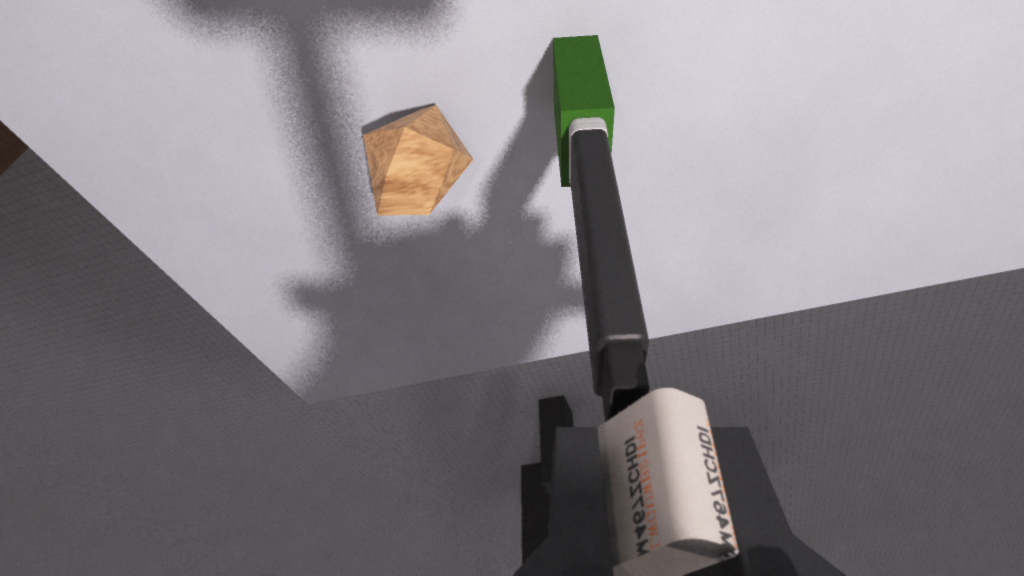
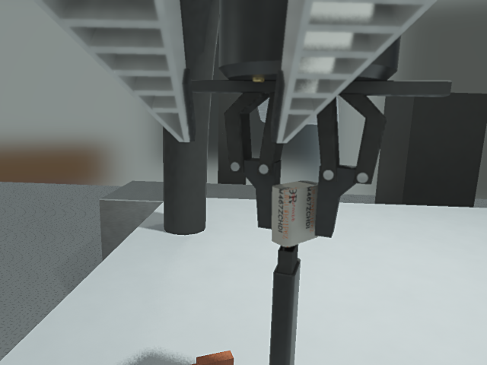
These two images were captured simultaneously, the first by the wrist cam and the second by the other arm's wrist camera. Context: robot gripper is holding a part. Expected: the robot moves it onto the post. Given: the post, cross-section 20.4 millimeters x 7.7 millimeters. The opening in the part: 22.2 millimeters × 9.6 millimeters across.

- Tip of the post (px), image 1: (626, 412)
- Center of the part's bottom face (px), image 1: (644, 420)
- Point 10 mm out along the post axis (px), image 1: (633, 455)
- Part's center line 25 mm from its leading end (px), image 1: (662, 545)
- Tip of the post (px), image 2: (288, 244)
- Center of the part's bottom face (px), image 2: (295, 238)
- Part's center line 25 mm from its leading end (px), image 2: (296, 191)
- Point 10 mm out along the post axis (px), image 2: (289, 226)
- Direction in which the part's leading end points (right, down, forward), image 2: [0.00, 0.98, 0.20]
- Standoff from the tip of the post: 3.2 mm
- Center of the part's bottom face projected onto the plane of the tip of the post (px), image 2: (295, 244)
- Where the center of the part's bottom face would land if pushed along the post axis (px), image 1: (641, 407)

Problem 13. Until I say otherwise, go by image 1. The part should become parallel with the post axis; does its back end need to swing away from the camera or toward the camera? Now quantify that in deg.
0°

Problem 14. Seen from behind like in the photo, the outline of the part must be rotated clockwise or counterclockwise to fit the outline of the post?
counterclockwise

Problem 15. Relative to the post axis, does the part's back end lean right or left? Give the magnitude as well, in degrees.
Left, 2°

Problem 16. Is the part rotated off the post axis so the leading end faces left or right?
Right

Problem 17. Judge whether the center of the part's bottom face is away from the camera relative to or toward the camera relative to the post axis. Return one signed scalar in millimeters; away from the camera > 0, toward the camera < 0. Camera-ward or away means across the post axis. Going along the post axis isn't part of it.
-1.2

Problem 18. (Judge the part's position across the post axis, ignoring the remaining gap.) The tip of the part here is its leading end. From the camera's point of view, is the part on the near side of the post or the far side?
The near side.

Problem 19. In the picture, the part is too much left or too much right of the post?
Too much right

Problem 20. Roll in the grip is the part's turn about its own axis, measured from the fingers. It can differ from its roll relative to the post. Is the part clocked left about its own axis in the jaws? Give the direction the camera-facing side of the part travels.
No
